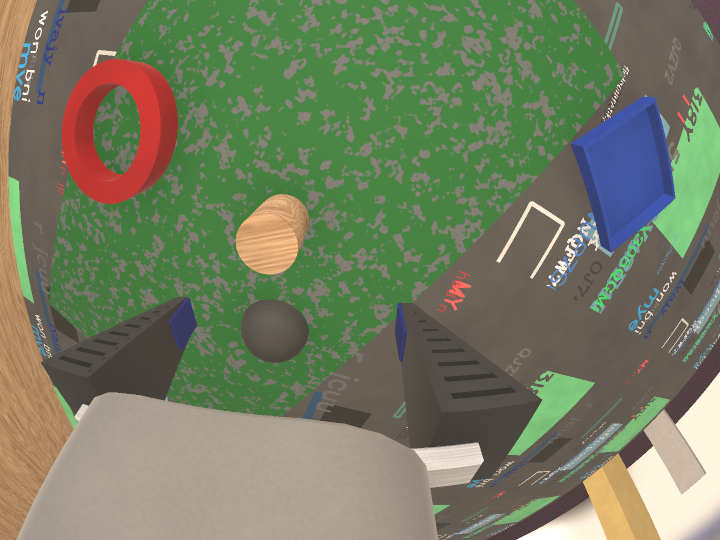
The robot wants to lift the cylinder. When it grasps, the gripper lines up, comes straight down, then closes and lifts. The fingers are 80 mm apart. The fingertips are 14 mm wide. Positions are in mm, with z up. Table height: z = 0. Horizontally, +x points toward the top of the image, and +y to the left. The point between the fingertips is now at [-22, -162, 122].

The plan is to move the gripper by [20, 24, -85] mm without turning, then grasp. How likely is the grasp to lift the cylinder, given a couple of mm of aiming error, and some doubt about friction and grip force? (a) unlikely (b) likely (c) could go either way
a

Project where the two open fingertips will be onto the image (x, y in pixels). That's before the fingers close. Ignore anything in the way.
[213, 206] and [338, 204]

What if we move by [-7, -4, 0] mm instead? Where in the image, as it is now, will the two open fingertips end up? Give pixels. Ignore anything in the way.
[207, 327] and [406, 333]

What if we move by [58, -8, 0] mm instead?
[179, 162] and [429, 156]

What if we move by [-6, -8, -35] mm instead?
[239, 283] and [402, 285]

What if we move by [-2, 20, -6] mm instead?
[162, 306] and [341, 314]

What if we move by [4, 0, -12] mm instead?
[202, 289] and [393, 293]

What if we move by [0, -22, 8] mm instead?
[237, 325] and [459, 329]

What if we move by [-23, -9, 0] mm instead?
[226, 357] and [414, 363]
